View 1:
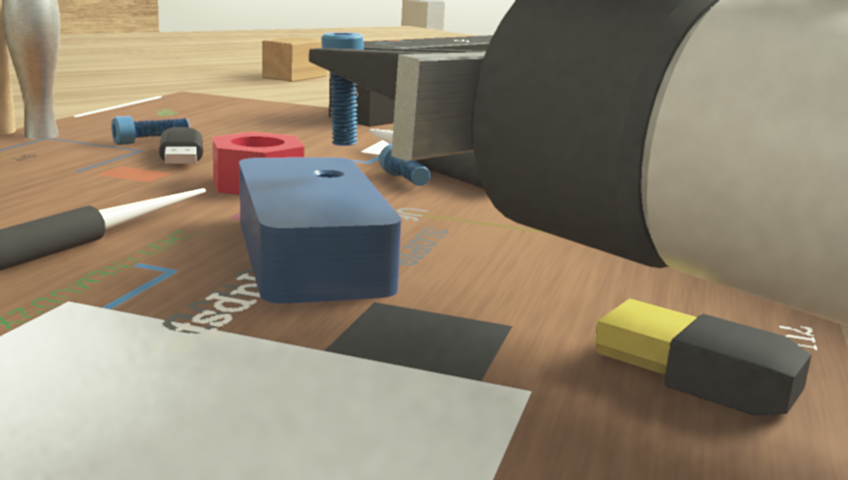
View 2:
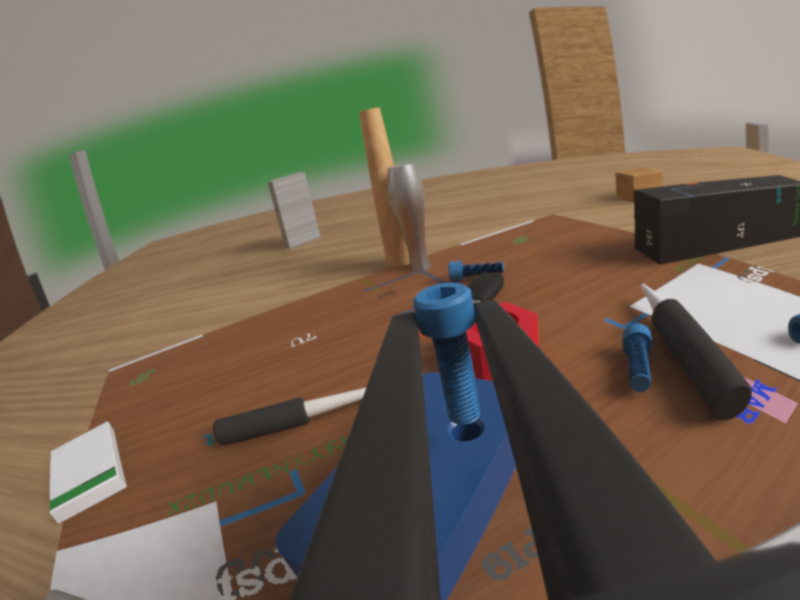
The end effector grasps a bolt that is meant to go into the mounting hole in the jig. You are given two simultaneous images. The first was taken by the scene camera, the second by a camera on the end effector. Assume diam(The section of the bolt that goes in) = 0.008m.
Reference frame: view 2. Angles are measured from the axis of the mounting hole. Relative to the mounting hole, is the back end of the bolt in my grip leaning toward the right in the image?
No
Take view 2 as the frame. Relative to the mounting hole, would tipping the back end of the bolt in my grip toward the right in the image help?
Yes
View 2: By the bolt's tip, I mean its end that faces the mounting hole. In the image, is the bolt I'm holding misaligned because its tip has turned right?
Yes
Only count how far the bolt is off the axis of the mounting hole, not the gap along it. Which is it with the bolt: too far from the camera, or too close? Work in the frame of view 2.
Too close to the camera, 7 mm.
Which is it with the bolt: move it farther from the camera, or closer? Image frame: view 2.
Move it farther from the camera, 7 mm.
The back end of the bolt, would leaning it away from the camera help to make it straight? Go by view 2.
No
